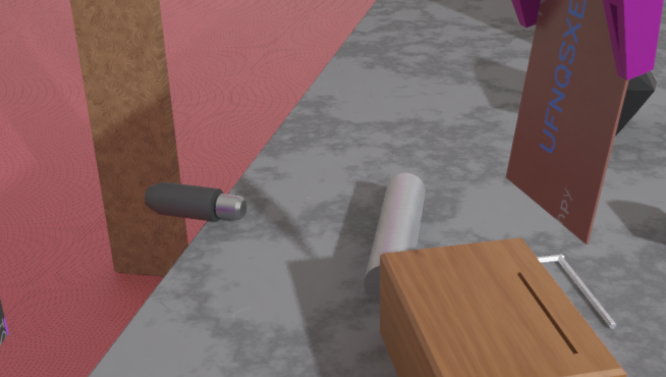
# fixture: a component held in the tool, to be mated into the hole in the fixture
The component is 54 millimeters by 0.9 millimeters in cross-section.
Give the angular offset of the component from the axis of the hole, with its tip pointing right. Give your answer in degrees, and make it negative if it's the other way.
-7
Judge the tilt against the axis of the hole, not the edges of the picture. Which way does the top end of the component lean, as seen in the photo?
Right
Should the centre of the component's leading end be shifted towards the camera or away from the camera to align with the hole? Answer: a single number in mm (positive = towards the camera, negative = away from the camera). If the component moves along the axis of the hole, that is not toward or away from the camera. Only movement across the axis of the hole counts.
-1.4
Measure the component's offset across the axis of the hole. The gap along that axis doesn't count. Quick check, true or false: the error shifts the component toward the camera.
True
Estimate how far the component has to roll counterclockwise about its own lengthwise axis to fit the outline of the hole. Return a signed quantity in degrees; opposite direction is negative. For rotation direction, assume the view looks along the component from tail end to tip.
-7
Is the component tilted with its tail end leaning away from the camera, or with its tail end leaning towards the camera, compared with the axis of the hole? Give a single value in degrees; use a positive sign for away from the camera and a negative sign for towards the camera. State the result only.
5
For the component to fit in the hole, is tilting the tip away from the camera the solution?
Yes
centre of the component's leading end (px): (543, 209)
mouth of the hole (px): (544, 309)
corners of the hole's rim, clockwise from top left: (516, 272), (520, 272), (577, 352), (572, 353)
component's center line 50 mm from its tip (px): (576, 60)
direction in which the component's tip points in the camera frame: [-0.14, 0.90, 0.42]
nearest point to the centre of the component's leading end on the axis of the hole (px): (554, 208)
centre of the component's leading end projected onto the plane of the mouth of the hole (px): (534, 310)
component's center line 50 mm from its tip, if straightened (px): (557, 61)
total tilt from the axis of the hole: 8°
